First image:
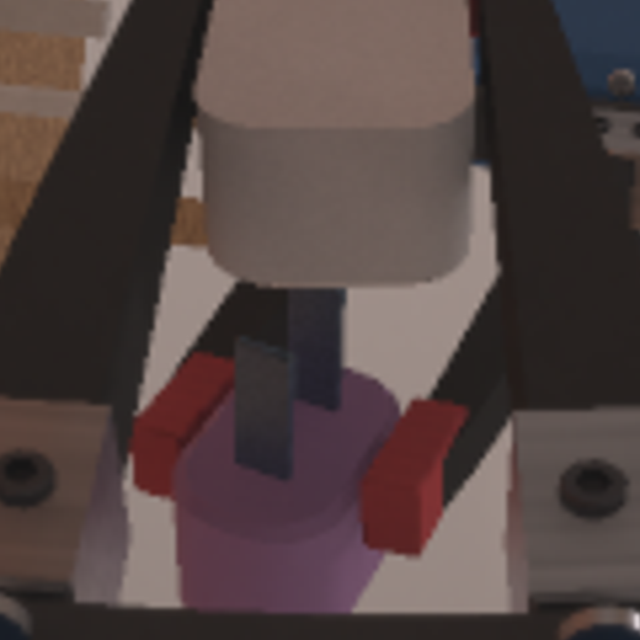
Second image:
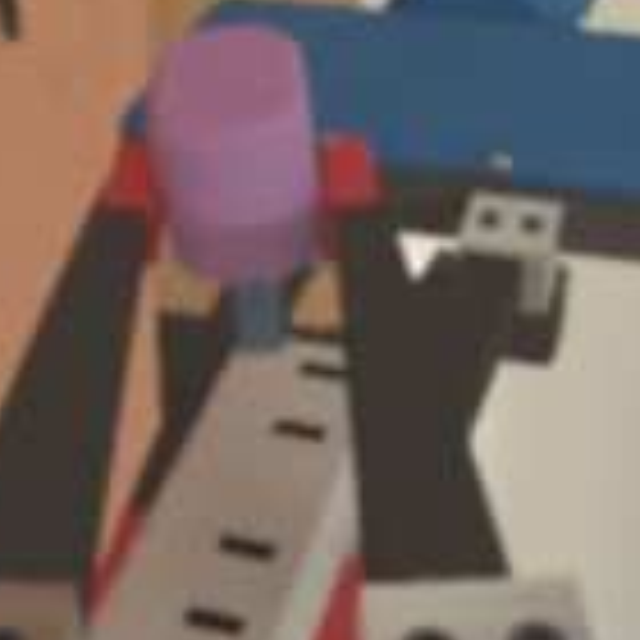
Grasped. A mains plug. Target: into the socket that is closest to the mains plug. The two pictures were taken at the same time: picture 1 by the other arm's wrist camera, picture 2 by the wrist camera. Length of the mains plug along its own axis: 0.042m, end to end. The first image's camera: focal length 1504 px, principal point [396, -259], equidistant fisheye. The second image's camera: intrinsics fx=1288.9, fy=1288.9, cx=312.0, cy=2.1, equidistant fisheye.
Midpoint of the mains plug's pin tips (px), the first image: [291, 312]
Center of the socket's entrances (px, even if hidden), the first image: [368, 215]
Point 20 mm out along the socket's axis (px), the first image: [370, 355]
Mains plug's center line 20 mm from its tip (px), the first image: [290, 444]
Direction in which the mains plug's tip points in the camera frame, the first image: [0.05, -0.95, -0.31]
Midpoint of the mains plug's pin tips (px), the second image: [261, 324]
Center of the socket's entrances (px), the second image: [312, 400]
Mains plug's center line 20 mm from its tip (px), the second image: [245, 213]
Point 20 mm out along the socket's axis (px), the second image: [304, 299]
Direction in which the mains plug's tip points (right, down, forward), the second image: [0.09, 0.90, 0.43]
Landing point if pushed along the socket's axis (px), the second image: [267, 375]
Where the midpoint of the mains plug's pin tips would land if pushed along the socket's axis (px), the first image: [287, 235]
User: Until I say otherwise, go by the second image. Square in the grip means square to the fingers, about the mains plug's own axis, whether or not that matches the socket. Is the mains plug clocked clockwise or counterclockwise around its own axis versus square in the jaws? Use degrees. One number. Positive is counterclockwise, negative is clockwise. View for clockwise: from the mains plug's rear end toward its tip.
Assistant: 3.6
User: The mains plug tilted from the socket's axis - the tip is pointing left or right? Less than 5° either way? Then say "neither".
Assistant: neither
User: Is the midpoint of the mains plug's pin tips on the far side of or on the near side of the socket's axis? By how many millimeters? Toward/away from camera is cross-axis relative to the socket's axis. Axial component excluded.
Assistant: 6 mm to the far side
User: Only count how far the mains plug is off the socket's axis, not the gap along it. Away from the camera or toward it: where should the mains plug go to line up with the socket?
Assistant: Toward it
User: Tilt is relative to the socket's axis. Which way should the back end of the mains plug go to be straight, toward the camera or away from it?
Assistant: Toward the camera, by 2.1°.
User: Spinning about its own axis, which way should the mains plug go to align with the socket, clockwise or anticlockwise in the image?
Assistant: It should go clockwise.
